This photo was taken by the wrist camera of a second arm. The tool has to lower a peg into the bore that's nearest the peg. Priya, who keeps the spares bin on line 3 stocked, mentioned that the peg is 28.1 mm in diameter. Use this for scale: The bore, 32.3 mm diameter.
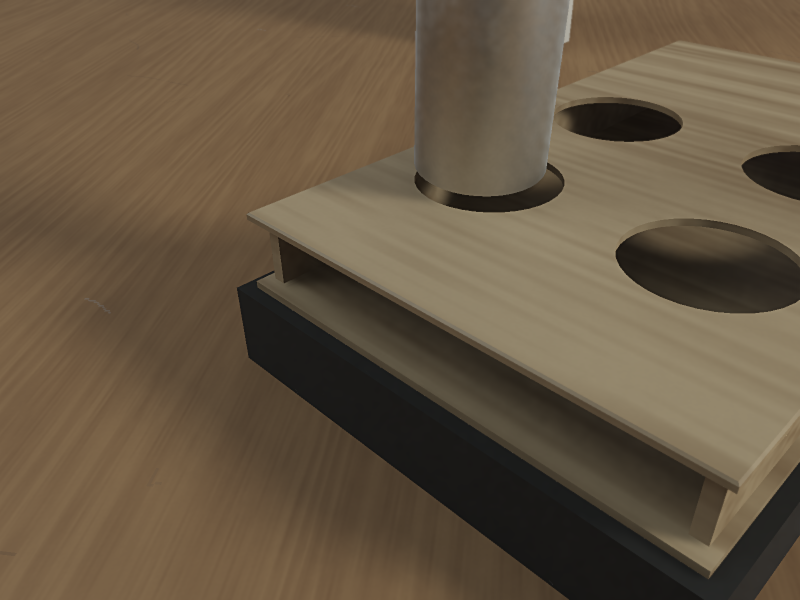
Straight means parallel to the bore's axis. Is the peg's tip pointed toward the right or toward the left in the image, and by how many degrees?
Toward the left, 1.7°

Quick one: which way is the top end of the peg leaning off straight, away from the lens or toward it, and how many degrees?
Toward the lens, 5.0°

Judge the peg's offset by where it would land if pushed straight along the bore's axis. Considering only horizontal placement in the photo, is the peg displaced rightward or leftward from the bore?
It's displaced leftward.

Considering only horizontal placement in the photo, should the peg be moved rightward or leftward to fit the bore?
It should be moved rightward.
